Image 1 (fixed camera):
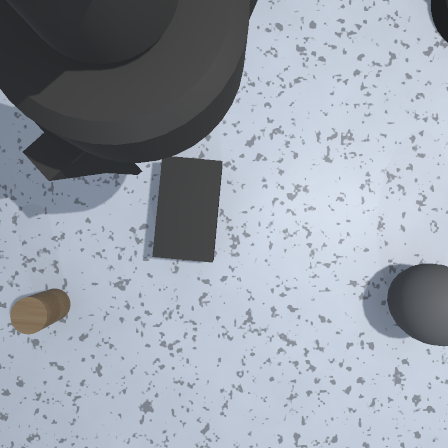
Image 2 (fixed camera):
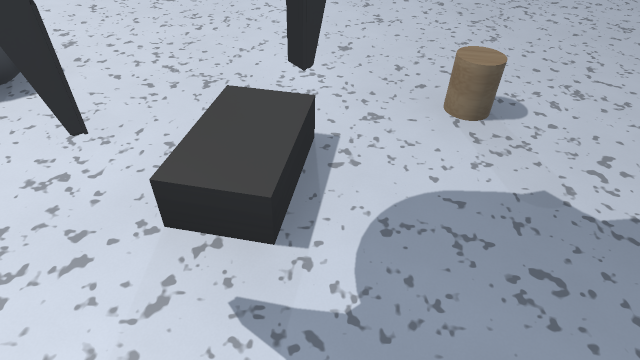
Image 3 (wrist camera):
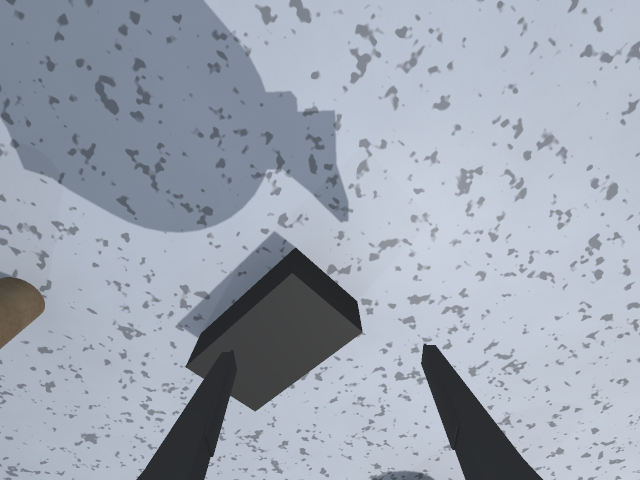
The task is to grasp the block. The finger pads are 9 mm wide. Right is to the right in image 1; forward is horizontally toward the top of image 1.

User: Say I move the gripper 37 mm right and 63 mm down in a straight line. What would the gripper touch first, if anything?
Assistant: The block
